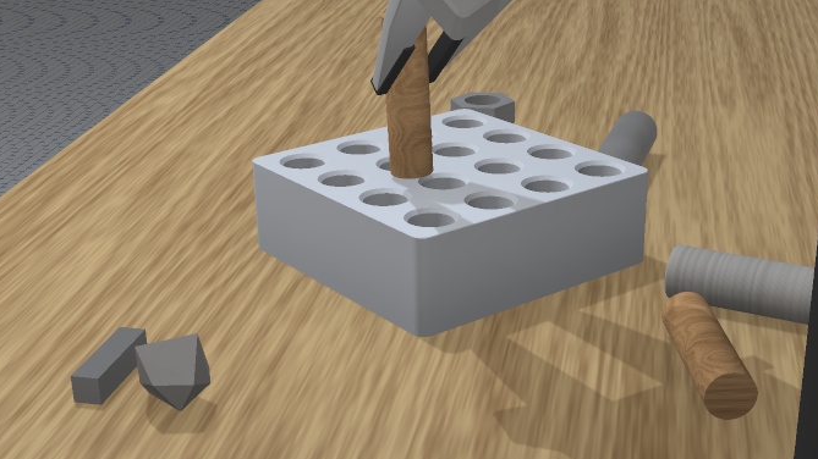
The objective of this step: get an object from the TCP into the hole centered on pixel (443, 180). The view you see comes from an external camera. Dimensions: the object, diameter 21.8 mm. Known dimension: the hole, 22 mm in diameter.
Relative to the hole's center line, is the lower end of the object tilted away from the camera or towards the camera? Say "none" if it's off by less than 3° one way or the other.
none
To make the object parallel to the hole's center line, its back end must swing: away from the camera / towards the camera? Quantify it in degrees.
away, 2°
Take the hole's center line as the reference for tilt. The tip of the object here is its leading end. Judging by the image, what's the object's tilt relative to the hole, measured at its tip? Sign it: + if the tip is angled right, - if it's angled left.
2°
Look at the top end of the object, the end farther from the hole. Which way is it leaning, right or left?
Left
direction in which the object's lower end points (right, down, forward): [0.06, 0.89, 0.44]
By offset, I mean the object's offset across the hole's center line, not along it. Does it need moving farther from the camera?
No.
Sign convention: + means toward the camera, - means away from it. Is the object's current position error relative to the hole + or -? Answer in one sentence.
The error is -.
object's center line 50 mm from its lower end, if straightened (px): (410, 74)
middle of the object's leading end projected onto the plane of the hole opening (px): (411, 177)
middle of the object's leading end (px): (411, 171)
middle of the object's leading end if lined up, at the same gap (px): (443, 174)
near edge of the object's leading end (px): (411, 178)
